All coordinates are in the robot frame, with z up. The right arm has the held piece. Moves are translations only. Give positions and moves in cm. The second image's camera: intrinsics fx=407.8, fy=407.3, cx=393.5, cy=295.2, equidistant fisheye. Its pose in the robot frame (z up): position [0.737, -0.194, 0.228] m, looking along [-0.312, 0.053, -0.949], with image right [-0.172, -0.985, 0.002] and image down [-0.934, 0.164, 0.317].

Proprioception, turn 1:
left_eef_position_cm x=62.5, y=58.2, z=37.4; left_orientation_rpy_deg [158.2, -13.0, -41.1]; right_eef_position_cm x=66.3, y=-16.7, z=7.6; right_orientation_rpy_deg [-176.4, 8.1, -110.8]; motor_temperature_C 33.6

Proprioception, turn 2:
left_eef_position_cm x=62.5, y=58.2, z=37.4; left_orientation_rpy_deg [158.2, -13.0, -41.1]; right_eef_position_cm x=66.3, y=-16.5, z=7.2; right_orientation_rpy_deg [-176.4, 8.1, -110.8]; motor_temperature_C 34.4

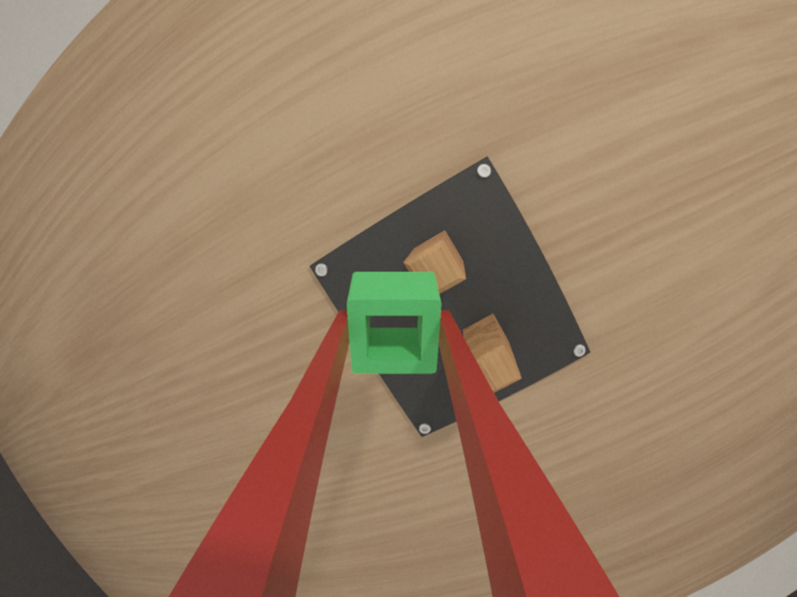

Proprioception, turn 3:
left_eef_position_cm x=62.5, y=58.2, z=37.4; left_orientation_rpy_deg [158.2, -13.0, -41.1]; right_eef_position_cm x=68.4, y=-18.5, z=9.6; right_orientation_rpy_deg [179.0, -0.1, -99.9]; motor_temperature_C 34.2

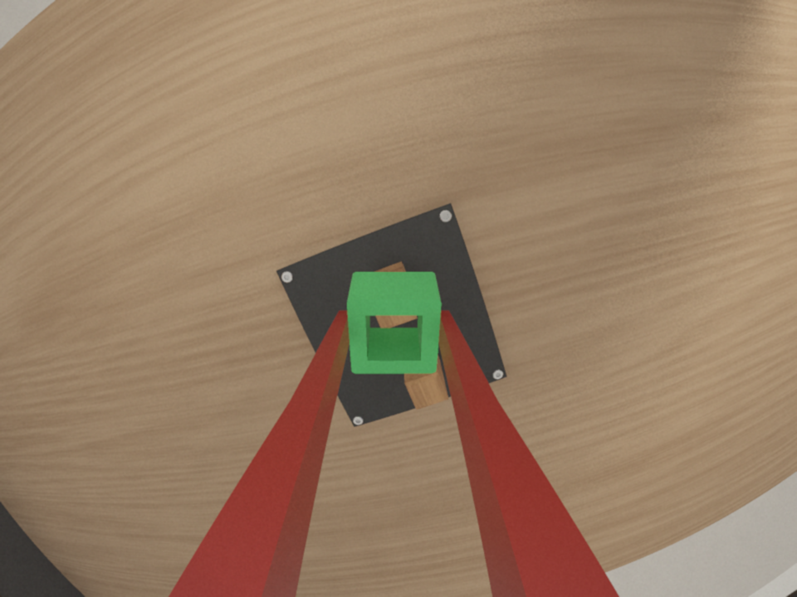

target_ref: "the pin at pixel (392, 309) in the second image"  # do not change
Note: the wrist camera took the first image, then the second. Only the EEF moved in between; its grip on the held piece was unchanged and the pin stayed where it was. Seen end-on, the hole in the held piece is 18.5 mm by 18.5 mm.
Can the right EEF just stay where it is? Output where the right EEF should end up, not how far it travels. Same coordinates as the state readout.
x=68.4, y=-18.5, z=9.6
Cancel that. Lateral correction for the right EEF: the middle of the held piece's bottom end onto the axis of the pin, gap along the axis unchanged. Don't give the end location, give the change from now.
x=-1.2, y=0.3, z=0.0
